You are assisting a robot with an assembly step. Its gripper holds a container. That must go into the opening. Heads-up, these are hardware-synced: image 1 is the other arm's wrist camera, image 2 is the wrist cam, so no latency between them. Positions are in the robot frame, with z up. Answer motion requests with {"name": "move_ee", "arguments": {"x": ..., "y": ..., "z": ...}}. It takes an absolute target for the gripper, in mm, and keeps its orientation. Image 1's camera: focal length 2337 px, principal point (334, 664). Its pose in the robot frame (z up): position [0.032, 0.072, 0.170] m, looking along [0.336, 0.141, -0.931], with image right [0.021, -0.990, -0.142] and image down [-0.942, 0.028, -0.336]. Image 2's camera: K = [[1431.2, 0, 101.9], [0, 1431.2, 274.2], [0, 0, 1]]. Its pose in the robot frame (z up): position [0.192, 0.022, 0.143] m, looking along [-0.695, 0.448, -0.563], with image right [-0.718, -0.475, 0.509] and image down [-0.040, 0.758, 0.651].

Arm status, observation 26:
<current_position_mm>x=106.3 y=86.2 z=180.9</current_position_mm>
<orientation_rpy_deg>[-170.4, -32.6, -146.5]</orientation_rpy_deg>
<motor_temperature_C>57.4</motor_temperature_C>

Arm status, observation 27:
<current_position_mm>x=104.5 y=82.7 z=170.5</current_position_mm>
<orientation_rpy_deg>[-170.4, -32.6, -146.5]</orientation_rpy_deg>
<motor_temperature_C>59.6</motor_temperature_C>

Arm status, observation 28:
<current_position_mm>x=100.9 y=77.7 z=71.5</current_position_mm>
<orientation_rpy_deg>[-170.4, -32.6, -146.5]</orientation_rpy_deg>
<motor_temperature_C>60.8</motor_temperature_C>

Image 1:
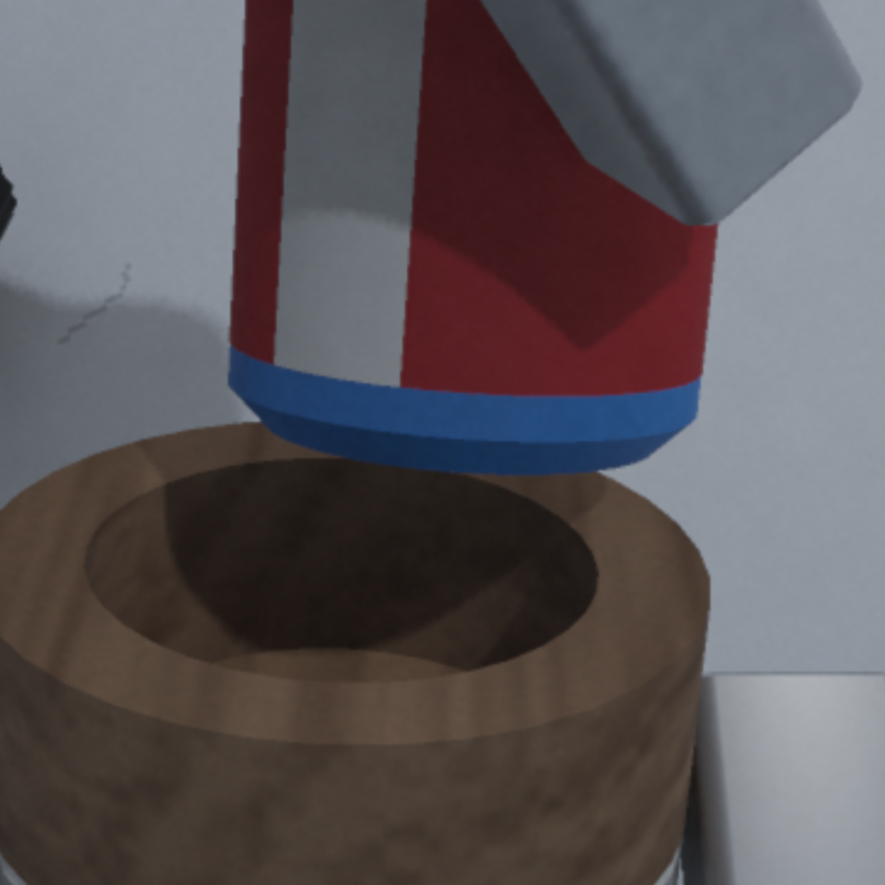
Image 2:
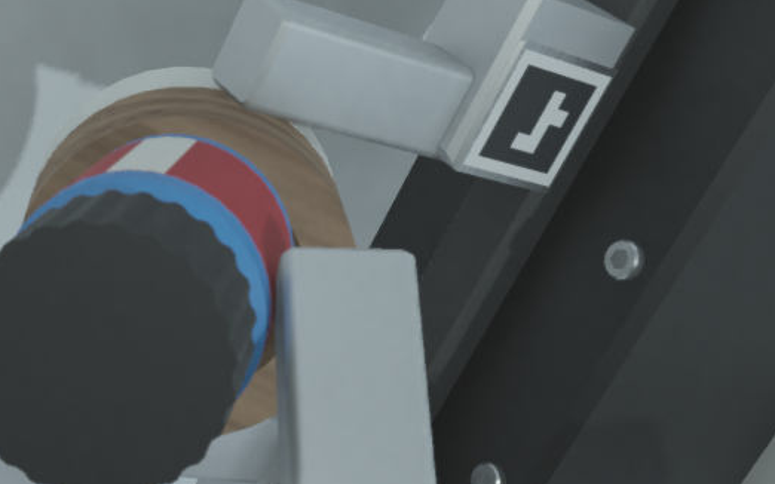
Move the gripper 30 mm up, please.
{"name": "move_ee", "arguments": {"x": 100.9, "y": 77.7, "z": 101.5}}

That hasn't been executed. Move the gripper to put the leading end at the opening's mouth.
{"name": "move_ee", "arguments": {"x": 94.6, "y": 83.8, "z": 70.3}}
